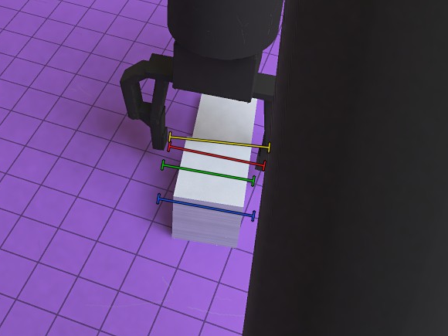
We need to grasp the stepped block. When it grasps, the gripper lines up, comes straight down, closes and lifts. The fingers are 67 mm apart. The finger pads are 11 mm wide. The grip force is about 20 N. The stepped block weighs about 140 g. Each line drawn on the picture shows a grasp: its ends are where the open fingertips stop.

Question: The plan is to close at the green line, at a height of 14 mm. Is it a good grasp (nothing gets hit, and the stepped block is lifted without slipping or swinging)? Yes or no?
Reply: Yes
